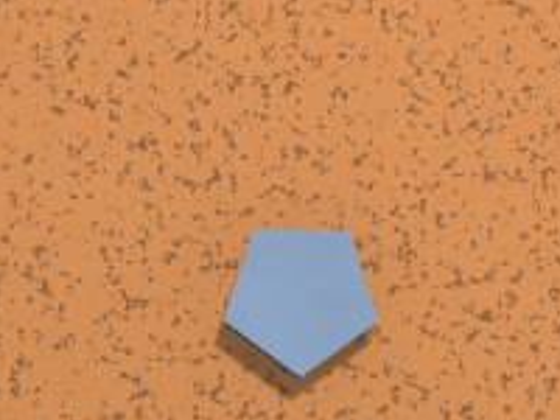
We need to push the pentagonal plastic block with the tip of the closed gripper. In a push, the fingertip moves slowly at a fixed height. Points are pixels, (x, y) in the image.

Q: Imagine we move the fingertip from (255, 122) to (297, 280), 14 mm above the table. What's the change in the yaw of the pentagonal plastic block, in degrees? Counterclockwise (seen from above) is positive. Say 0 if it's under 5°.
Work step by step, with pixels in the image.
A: In the image, it goes mostly down.
The center of mass is at (299, 298).
The push's line passes through the center of mass.
Pushing down, through the center of mass, slides it with almost no turn.
Answer: 0
